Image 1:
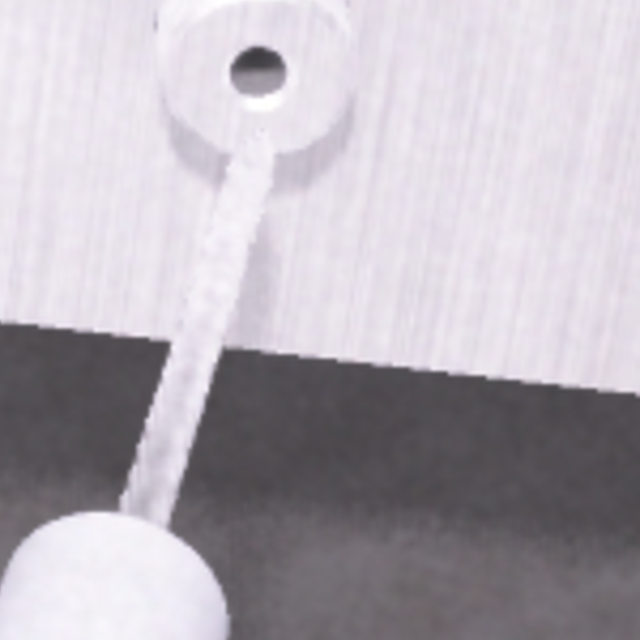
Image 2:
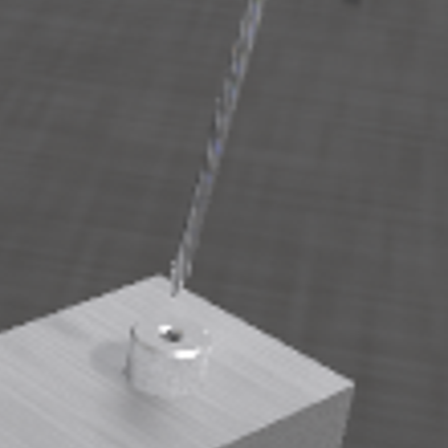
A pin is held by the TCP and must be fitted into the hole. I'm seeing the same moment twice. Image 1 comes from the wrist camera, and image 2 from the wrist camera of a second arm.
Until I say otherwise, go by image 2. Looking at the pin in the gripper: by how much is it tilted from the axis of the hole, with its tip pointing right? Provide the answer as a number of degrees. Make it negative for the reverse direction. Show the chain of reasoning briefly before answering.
Tip at (172, 298)
20 mm back along its center line: (225, 107)
If it were straight, that would be at (201, 113)
The difference has a component of 23.9 px right
At about 10.37 px/mm, that's 23.9 / 10.37 = 2.3 mm
Its back end leans asin(2.3 / 20) = 7° that way, so its tip points left
So: -7
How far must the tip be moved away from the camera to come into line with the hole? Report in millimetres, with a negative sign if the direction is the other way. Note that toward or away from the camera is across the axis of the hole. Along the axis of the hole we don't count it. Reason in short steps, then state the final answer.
Image 2: tip at (172, 298), hole at (170, 333)
Image 1: tip at (263, 130), hole at (258, 76)
Let g be the gap along the axis, d the offset away from image 2's camera, and s the offset to the right in image 2
s ≈ -0.4 mm
In image 2 it looks 3.6 mm out along the axis: 0.88 g + 0.48 d = 3.6
In image 1 it looks -0.1 mm across the axis (right is positive): -0.9 d - 0.44 s = -0.1
Solving: g = 3.9 mm, d = 0.3 mm
So: -0.3
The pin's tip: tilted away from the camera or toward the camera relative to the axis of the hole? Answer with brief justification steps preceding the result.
If it were straight, the pin would be seen about 62° from end-on
It's seen about 72° from end-on
Its back end leans 72 - 62 = 10° away from the camera, so its tip points toward the camera
So: toward
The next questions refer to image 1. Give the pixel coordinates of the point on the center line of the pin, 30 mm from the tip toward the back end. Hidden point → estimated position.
(140, 526)
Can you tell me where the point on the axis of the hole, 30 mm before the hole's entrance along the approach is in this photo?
(306, 468)
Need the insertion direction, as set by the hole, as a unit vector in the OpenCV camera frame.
[0.08, -0.37, 0.92]
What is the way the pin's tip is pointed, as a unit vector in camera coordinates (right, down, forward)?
[0.27, -0.36, 0.89]
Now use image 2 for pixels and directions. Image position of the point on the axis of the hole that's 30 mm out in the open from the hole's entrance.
(214, 53)
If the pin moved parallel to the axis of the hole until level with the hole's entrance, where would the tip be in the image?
(167, 331)
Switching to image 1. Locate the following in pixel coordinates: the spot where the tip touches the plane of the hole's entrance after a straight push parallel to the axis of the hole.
(258, 86)
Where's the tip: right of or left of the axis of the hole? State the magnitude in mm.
left, 0.1 mm
